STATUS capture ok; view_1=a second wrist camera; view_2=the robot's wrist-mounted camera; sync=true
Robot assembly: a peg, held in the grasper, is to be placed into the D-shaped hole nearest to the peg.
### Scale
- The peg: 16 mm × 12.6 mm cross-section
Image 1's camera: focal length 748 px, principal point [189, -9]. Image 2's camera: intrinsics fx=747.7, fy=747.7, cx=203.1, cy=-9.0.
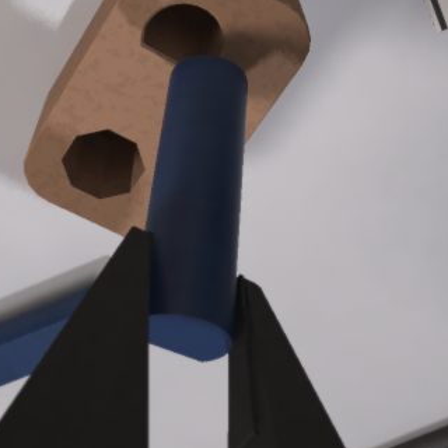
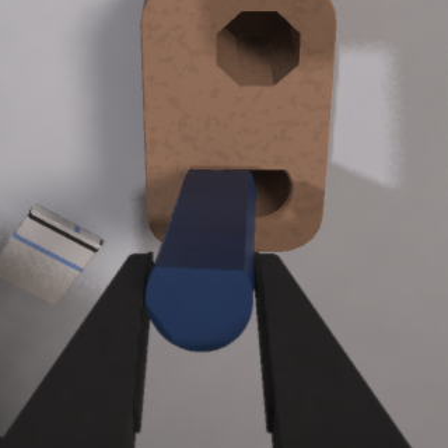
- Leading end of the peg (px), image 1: [208, 82]
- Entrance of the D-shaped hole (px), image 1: [183, 41]
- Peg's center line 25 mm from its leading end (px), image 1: [197, 186]
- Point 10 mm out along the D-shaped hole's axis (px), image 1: [183, 64]
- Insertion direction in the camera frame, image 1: [0.00, -0.37, 0.93]
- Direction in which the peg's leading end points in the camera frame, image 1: [0.10, -0.65, 0.75]
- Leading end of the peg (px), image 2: [219, 190]
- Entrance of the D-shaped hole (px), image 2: [253, 189]
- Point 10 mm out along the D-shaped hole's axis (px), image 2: [256, 218]
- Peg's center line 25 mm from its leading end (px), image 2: [211, 232]
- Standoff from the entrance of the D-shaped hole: 4.8 mm
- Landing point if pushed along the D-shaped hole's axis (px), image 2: [218, 177]
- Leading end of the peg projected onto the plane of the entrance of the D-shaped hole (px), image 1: [208, 71]
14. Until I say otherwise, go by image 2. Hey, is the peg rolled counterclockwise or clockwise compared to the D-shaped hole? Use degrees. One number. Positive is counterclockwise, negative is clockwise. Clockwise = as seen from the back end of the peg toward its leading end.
0
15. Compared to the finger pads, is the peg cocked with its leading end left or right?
Right
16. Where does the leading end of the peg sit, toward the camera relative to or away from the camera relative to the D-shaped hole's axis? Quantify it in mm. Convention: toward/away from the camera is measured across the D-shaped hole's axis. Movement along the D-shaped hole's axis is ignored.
3.9 mm toward
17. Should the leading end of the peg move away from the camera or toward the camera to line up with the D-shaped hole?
Away
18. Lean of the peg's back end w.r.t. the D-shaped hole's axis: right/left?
Left
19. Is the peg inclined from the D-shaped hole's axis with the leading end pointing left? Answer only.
No
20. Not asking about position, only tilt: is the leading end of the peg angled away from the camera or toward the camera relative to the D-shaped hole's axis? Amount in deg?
20 degrees away
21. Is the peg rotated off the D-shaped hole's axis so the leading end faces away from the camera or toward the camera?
Away
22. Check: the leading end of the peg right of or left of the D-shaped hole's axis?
Left
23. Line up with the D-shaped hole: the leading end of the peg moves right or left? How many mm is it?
7.7 mm right
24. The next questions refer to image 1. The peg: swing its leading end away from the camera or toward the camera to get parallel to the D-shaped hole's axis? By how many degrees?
19 degrees away
